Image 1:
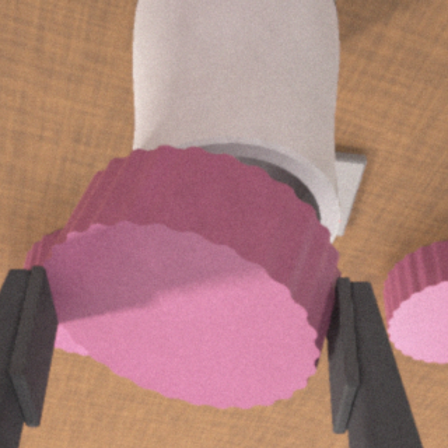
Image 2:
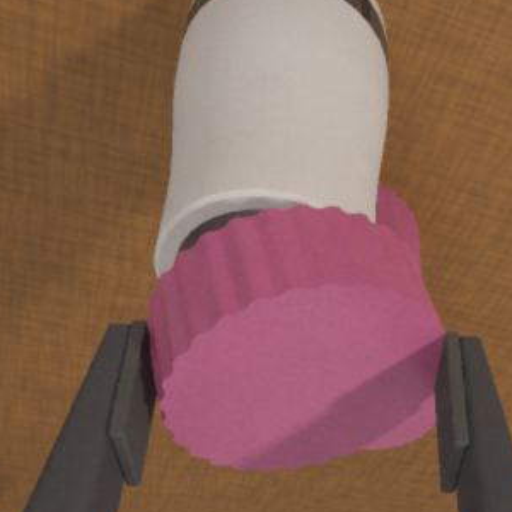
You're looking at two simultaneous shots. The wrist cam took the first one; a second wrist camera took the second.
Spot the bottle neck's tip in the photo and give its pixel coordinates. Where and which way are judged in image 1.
(233, 223)
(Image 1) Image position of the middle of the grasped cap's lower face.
(210, 252)
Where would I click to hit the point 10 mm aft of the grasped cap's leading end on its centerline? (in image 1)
(191, 297)
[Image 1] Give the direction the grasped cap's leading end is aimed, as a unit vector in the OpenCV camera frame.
[0.24, -0.77, 0.59]
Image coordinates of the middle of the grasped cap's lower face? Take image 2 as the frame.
(286, 312)
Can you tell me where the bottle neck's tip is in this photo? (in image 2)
(266, 278)
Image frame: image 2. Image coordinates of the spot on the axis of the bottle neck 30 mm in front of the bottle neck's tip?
(252, 426)
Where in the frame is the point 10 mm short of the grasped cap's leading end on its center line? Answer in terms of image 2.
(300, 358)
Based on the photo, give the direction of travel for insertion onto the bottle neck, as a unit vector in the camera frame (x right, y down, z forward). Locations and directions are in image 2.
[-0.02, -0.80, 0.59]
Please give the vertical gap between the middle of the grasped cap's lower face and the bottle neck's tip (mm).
7.2
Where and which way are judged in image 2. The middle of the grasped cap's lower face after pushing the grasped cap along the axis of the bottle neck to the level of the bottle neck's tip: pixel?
(289, 280)
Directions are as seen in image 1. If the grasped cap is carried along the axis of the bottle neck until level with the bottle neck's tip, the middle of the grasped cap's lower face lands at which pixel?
(211, 221)
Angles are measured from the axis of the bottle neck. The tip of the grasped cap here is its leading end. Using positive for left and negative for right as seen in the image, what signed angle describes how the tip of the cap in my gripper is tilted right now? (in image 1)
-15°
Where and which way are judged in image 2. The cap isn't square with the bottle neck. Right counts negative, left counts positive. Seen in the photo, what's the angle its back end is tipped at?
-15°
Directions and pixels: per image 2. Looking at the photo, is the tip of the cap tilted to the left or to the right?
To the left.
